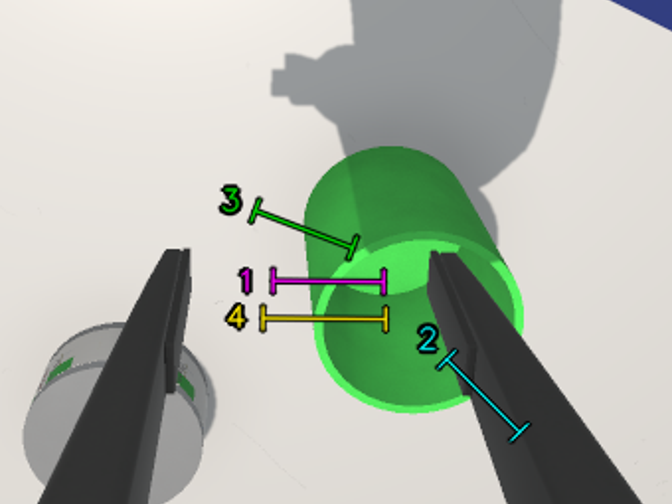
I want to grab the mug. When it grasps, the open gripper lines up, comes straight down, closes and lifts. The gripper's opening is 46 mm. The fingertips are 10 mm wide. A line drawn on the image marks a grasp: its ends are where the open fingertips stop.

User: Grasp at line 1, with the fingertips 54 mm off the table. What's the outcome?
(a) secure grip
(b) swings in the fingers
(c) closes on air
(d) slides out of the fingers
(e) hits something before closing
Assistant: a
